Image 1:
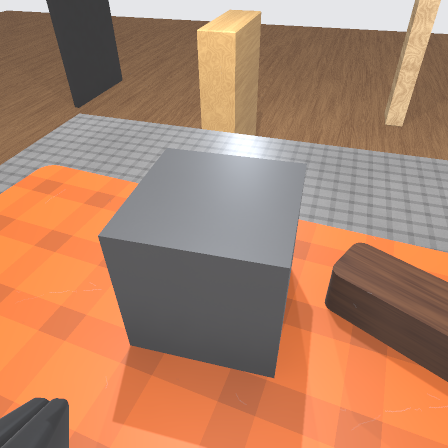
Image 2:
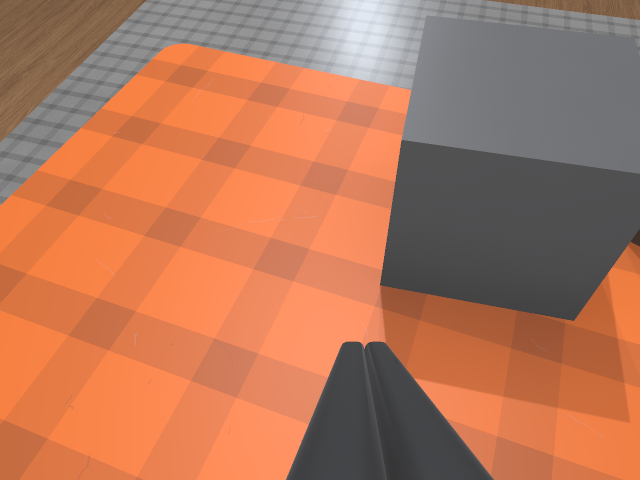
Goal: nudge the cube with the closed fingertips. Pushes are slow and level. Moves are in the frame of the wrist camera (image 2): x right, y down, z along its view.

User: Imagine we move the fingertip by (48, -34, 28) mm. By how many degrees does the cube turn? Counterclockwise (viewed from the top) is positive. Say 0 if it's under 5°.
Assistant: 13

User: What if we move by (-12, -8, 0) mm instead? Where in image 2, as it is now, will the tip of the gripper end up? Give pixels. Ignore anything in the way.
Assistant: (314, 340)

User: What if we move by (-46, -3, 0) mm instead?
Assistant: (182, 361)

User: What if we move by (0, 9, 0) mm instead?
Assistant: (363, 407)

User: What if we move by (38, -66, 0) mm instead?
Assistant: (515, 110)
